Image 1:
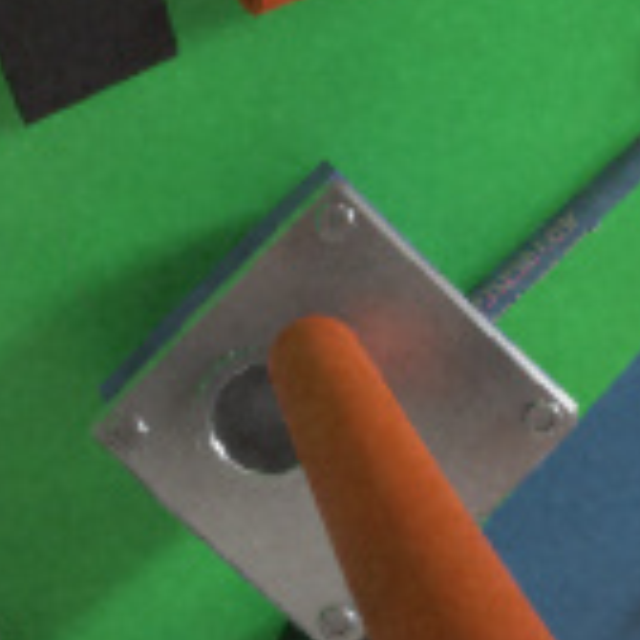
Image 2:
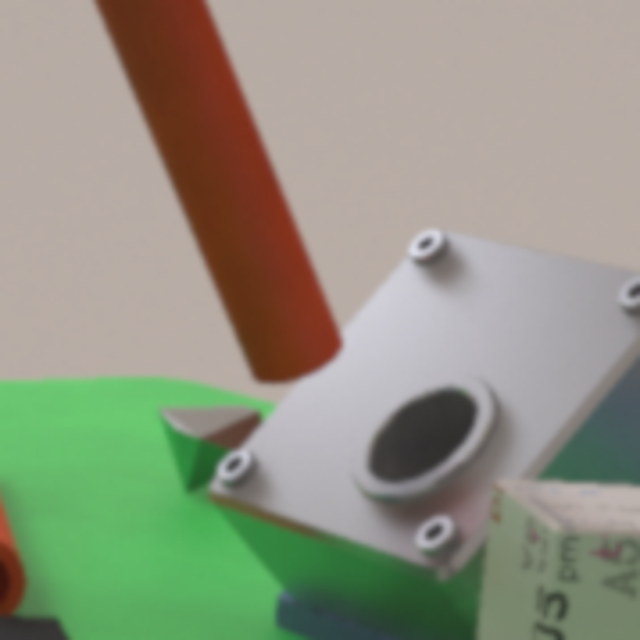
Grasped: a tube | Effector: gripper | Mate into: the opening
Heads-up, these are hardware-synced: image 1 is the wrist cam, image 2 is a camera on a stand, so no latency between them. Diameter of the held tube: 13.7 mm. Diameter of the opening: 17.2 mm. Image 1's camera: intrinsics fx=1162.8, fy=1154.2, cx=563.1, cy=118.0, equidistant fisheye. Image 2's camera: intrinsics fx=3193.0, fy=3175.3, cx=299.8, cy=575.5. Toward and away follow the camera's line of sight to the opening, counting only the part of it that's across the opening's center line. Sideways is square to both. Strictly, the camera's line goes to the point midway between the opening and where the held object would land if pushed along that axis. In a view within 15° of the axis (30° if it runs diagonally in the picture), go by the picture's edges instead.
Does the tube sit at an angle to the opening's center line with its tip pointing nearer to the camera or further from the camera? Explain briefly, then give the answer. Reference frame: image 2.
If it were straight, the tube would be seen about 59° from end-on
It's seen about 65° from end-on
Its back end leans 65 - 59 = 6° further from the camera, so its tip points nearer to the camera
Answer: Nearer
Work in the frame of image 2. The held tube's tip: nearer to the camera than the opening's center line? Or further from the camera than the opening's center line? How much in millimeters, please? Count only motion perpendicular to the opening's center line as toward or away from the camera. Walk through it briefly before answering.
Tip at [297, 357], opening at [421, 434]
Gap along the axis ≈ 14.6 mm
Pushed straight in, it lands at [351, 427]
Its miss has a component of 48.6 px further from the camera
Scale that way ≈ 3.9 px/mm
Offset = 48.6 / 3.9 = 12.5 mm
Answer: 12.5 mm further
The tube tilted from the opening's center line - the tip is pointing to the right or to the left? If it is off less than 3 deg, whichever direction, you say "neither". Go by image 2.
Left
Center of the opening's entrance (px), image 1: [265, 421]
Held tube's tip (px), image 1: [315, 361]
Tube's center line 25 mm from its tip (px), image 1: [346, 426]
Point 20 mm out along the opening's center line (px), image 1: [255, 448]
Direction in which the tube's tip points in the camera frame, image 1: [-0.35, -0.12, 0.93]
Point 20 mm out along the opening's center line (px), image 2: [347, 336]
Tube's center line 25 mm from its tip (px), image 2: [234, 203]
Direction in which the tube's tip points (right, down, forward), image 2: [0.34, 0.80, 0.49]
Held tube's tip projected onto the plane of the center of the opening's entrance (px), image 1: [318, 348]
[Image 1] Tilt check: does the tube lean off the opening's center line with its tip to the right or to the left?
Left
